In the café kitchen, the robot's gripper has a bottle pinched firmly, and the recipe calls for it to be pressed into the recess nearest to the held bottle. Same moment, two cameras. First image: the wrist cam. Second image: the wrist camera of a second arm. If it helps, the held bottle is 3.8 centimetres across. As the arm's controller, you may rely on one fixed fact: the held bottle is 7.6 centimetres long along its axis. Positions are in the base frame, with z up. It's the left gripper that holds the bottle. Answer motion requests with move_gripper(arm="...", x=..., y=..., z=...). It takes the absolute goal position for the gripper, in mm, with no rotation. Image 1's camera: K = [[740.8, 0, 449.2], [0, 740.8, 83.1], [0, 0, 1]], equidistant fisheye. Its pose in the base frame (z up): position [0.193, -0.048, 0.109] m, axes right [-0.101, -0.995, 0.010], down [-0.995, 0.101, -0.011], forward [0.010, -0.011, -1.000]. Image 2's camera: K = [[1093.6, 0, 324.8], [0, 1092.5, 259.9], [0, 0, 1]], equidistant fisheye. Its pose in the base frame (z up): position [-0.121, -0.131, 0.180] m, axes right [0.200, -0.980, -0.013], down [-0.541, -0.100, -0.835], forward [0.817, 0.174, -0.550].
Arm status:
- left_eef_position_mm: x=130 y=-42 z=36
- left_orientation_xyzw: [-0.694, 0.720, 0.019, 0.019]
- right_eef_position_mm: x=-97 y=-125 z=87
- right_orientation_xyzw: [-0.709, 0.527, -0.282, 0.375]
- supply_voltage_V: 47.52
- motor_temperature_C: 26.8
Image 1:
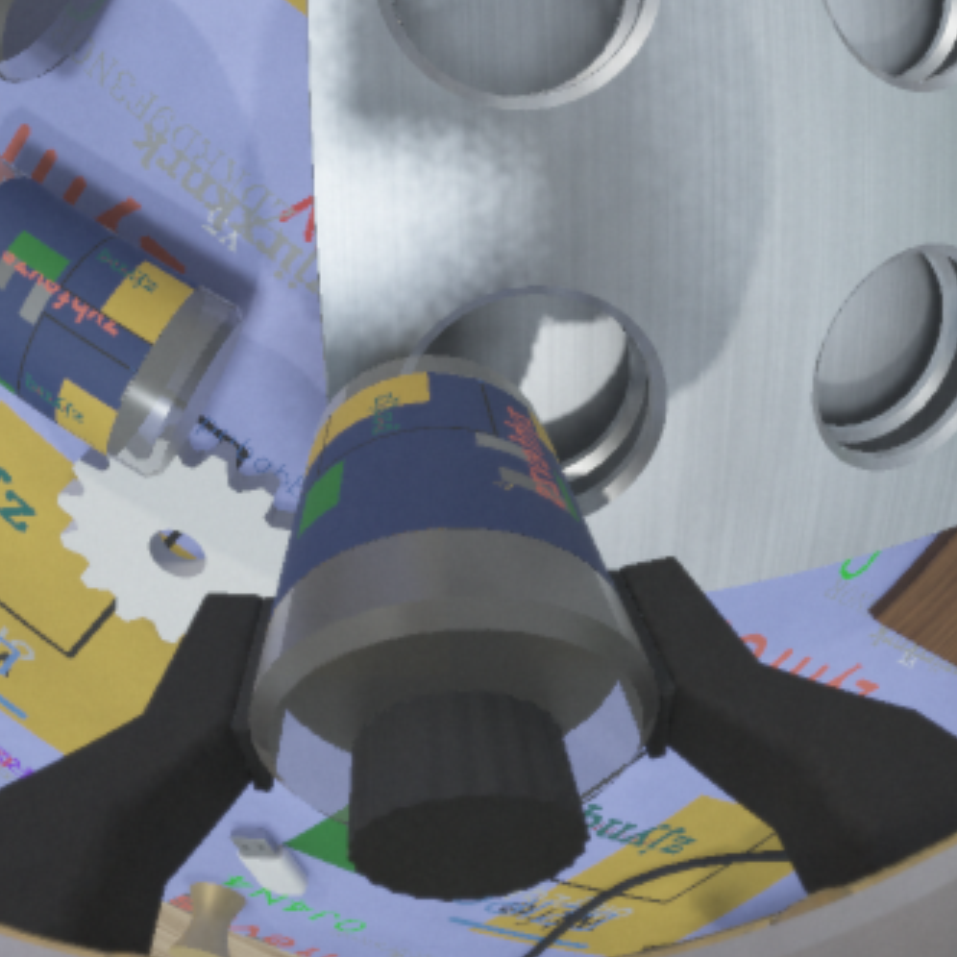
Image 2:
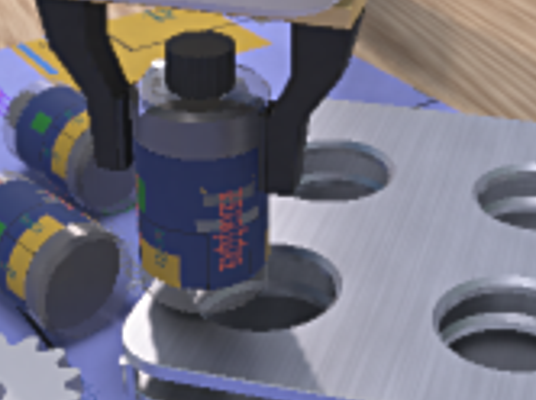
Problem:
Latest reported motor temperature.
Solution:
26.8 C

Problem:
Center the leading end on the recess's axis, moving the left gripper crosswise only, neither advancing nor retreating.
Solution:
move_gripper(arm="left", x=134, y=-59, z=36)

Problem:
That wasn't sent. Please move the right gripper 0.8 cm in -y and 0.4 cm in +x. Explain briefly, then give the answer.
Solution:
Now at x=-97 y=-125 z=87
Move by x=4 y=-8 z=0
x: -97 + 4 = -93
y: -125 - 8 = -133
z: 87 + 0 = 87
Final answer: move_gripper(arm="right", x=-93, y=-133, z=87)
